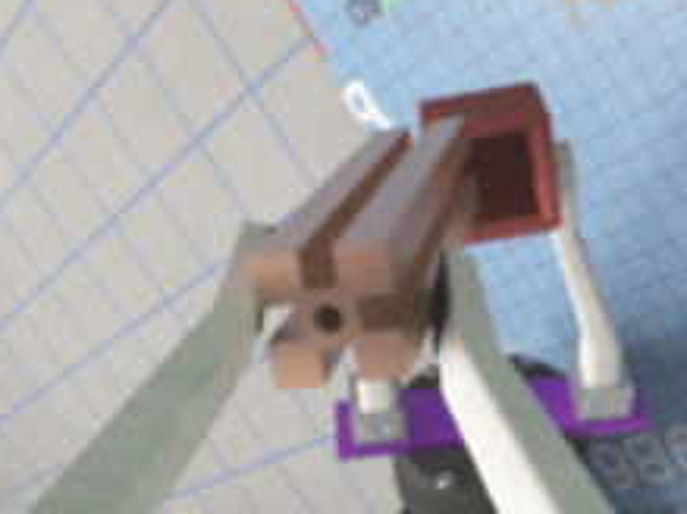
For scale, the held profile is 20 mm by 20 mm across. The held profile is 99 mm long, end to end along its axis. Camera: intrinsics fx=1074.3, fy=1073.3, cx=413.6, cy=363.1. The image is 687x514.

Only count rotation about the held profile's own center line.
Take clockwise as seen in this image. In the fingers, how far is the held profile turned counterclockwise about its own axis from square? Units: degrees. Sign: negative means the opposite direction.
19.5
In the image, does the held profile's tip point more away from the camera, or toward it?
away
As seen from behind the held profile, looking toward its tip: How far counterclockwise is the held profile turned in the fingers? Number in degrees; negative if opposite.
19.5
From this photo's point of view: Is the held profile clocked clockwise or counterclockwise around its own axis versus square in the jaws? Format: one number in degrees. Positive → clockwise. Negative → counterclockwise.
-19.5
